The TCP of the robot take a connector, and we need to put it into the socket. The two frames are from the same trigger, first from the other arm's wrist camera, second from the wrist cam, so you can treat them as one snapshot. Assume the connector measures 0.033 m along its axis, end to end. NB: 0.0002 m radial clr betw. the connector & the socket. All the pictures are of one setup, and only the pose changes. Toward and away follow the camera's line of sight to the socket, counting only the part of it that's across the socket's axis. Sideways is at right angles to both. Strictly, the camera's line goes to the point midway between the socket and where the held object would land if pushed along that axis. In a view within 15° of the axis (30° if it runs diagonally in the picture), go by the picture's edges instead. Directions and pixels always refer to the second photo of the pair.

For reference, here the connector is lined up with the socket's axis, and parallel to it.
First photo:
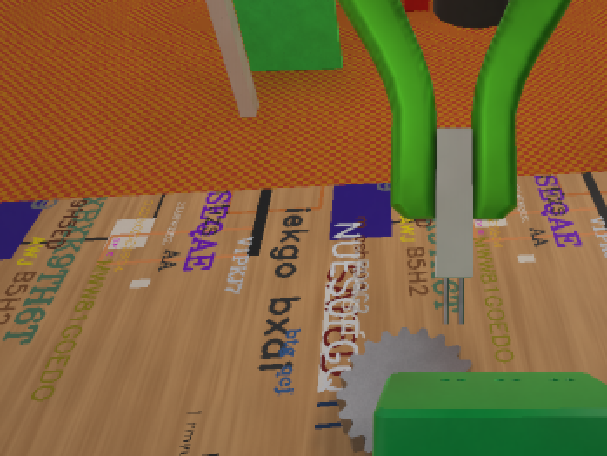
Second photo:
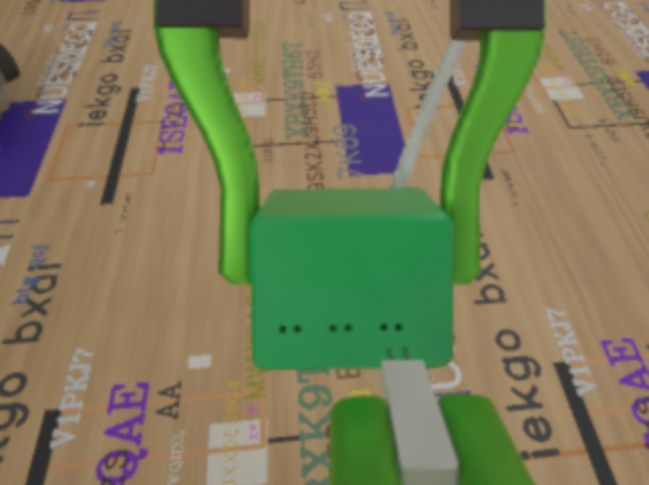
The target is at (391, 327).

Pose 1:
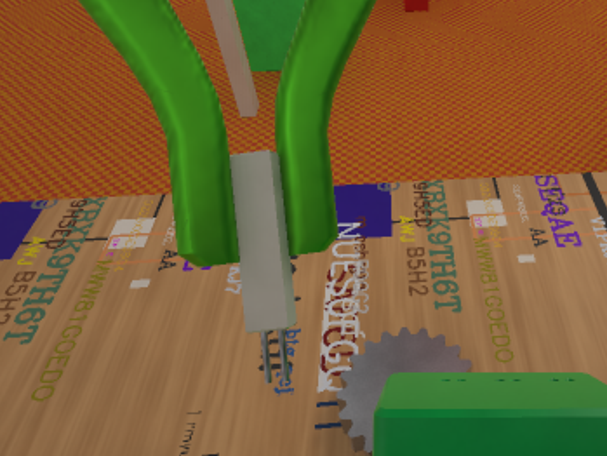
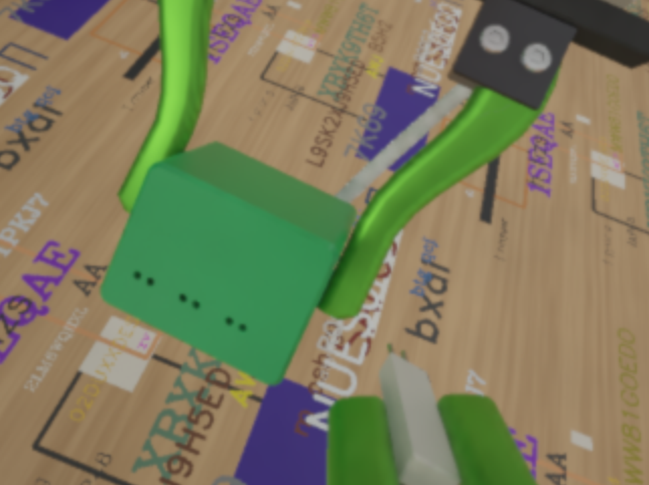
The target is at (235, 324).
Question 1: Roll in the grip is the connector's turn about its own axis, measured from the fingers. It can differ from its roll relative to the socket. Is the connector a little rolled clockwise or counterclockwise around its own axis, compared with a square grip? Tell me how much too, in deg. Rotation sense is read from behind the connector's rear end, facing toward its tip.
clockwise, 31°

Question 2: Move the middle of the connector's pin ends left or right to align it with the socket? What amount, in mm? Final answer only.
left, 25.8 mm
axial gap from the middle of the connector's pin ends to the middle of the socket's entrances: 1.6 mm
